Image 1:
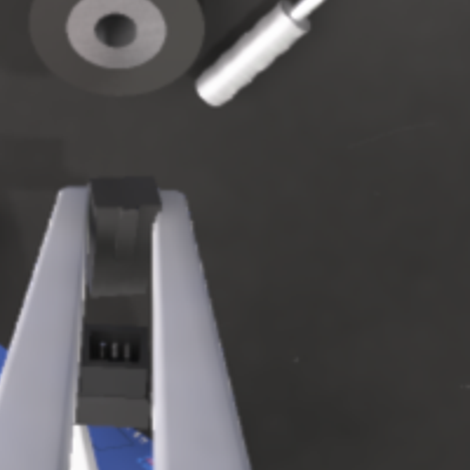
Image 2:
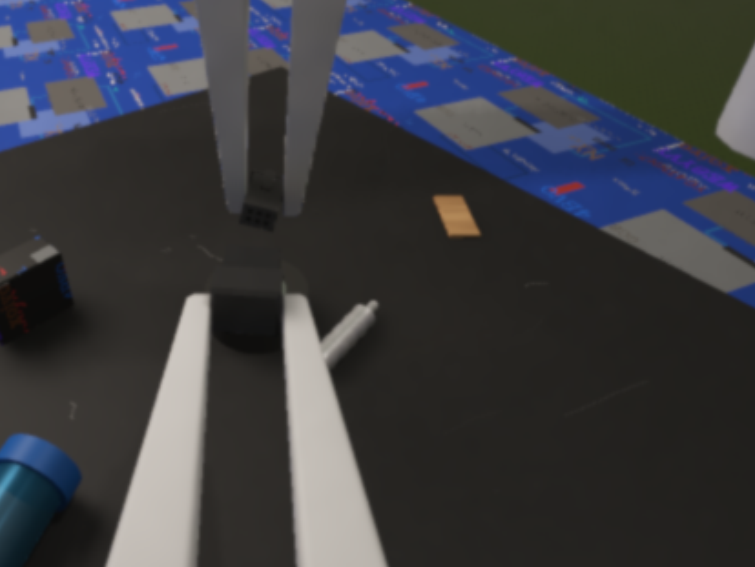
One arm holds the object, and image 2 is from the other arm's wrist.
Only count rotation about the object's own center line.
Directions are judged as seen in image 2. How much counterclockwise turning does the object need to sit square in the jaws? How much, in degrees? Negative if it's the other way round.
11
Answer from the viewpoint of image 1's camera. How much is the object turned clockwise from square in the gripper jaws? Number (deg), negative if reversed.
-11
